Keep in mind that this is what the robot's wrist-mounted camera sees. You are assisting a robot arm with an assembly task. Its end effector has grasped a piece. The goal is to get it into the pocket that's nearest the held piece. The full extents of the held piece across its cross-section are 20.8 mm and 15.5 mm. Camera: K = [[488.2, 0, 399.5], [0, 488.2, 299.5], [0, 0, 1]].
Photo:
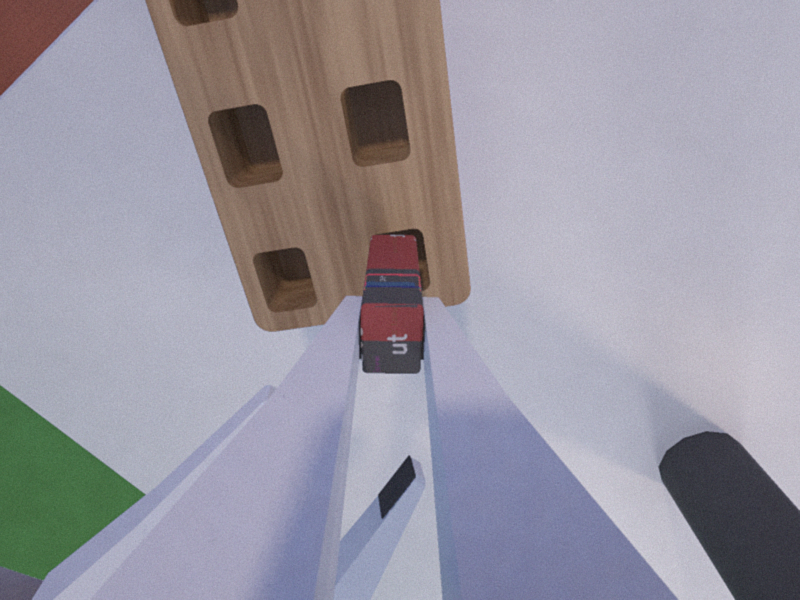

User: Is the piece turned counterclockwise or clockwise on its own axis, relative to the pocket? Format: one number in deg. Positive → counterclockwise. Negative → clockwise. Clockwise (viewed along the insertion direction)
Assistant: -10

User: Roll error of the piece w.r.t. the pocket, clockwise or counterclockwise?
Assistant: Clockwise

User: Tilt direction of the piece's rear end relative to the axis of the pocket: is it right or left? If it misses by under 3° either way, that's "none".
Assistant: none

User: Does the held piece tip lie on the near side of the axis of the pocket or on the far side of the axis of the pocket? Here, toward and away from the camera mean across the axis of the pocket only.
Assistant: Near side

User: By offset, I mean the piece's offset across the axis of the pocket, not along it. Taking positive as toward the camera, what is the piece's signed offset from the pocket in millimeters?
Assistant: +3.1 mm
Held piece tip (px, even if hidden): [392, 263]
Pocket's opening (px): [400, 263]
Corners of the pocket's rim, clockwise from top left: [367, 235], [422, 226], [431, 289], [380, 297]
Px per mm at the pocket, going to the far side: 2.5
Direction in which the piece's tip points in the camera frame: [-0.01, -0.45, 0.89]
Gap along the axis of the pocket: 7.1 mm
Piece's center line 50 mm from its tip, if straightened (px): [391, 337]
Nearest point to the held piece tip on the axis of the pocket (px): [400, 271]
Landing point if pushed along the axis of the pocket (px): [392, 255]
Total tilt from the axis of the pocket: 0°
